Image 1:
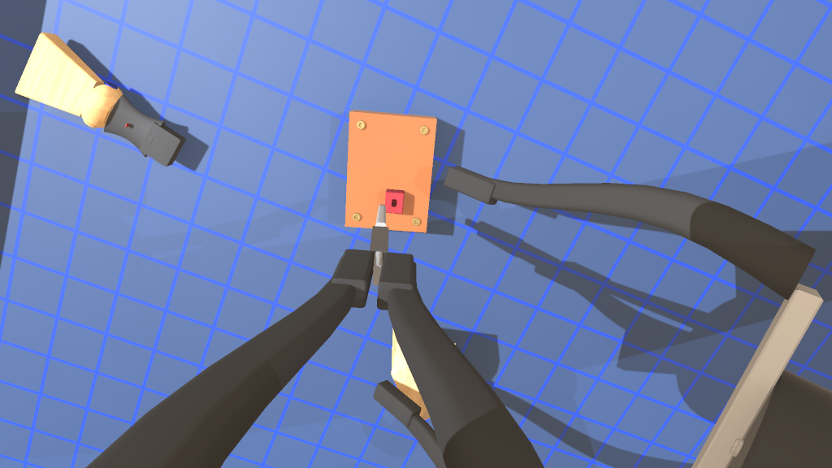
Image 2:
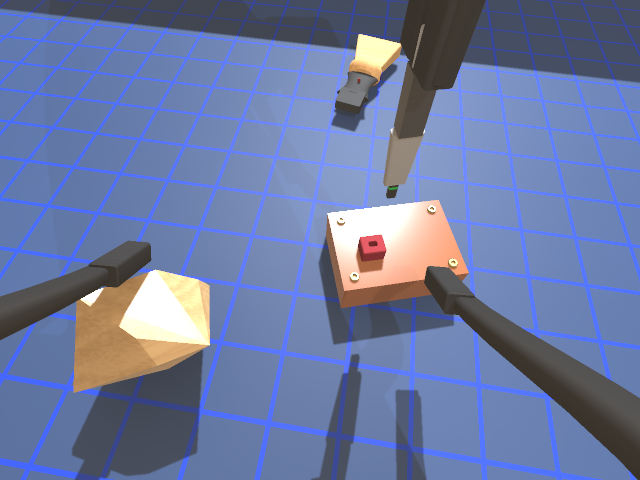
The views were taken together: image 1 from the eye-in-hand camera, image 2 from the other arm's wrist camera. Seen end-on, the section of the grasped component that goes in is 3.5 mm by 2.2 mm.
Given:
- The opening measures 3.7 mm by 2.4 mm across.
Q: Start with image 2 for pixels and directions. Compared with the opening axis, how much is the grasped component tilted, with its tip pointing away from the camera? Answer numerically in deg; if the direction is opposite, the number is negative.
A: 3

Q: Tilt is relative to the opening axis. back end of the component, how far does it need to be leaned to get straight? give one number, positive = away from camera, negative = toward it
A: +3°

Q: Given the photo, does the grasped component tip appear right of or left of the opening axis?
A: Right

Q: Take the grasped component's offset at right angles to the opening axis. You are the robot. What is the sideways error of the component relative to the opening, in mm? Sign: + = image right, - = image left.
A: +1.4 mm

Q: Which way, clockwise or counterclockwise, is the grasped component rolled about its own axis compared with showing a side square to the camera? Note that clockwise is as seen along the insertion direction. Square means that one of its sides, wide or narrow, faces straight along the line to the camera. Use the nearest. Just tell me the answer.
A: Counterclockwise

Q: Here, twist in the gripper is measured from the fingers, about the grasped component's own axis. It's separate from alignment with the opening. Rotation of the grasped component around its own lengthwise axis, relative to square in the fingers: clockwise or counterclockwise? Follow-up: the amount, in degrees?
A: Hard to tell from this view: somewhere between 11° clockwise and 21° counterclockwise. A closer look or another angle would help.

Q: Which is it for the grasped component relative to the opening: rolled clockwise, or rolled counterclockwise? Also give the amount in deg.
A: Can't tell exactly from this view: probably between 8° clockwise and 23° counterclockwise. A closer look or another angle would help.

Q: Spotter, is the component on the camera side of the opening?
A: No
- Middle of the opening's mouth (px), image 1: (394, 203)
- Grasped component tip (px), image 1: (382, 208)
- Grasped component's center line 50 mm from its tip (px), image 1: (378, 255)
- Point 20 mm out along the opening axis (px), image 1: (392, 214)
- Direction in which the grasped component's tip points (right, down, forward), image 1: [-0.05, -0.34, 0.94]
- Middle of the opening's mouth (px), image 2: (373, 243)
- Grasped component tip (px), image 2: (390, 195)
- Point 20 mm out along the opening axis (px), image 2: (380, 216)
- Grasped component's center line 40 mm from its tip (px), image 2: (412, 112)
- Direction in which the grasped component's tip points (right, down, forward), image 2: [0.01, 0.48, 0.88]
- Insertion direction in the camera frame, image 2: [-0.03, 0.52, 0.85]
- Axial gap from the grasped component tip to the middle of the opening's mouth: 26.7 mm
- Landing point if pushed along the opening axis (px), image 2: (379, 234)
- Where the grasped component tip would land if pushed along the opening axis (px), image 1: (385, 194)
